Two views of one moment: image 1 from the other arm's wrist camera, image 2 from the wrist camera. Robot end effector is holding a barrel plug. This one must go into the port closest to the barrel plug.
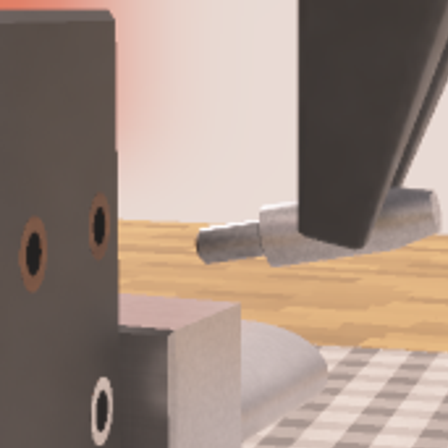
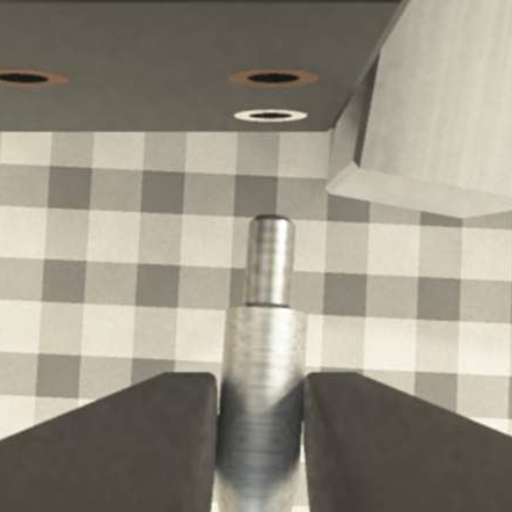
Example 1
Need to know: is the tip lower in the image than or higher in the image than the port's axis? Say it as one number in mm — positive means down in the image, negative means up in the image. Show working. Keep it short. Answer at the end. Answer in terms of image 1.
Tip at (200, 247), port at (99, 226)
Gap along the axis ≈ 15.9 mm
Pushed straight in, it lands at (99, 243)
Its miss has a component of 17.6 px down in the image
Scale that way ≈ 6.54 px/mm
Offset = 17.6 / 6.54 = 2.7 mm
=> 2.7

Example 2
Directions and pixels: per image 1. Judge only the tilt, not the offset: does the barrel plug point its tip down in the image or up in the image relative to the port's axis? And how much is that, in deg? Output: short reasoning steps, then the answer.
Tip at (200, 247)
30 mm back along its center line: (395, 217)
If it were straight, that would be at (400, 253)
The difference has a component of 36.0 px up in the image
At about 6.95 px/mm, that's 36.0 / 6.95 = 5.2 mm
Its tail end leans asin(5.2 / 30) = 10° that way, so its tip points down in the image
=> Down, 10°

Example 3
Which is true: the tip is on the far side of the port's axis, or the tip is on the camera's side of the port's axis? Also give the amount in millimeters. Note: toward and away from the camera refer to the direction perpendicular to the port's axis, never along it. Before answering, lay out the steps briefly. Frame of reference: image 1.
Image 1: tip at (200, 247), port at (99, 226)
Image 2: tip at (272, 217), port at (273, 77)
Let g be the gap along the axis, d the offset away from image 1's camera, and s the offset downward in image 1
s ≈ 2.7 mm
In image 1 it looks 15.2 mm out along the axis: 0.95 g + 0.31 d = 15.2
In image 2 it looks -0.1 mm across the axis (right is positive): 0.99 d - 0.16 s = -0.1
Solving: g = 15.9 mm, d = 0.3 mm
=> Far side, 0.3 mm

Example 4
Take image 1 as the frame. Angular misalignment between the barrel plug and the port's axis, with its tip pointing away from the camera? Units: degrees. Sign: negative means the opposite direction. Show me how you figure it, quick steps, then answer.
If it were straight, the barrel plug would be seen about 76° from end-on
It's seen about 71° from end-on
Its tail end leans 76 - 71 = 5° towards the camera, so its tip points away from the camera
=> 5

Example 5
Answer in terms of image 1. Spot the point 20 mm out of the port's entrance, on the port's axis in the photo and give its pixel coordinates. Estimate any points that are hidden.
(226, 229)

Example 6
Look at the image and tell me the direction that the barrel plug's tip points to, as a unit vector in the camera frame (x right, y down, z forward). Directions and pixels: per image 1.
[-0.92, 0.17, 0.36]

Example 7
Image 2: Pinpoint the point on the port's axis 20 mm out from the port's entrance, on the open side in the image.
(273, 253)

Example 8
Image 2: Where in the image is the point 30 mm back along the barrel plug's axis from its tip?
(255, 489)

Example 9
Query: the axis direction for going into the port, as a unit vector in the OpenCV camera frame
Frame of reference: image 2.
[0.00, -1.00, 0.07]

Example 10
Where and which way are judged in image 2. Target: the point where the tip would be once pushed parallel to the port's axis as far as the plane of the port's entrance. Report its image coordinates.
(272, 82)

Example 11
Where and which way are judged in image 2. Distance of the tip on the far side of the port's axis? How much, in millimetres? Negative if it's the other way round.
2.7

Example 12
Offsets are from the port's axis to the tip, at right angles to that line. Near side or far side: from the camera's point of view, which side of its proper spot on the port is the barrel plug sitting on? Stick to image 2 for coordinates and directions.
Far side
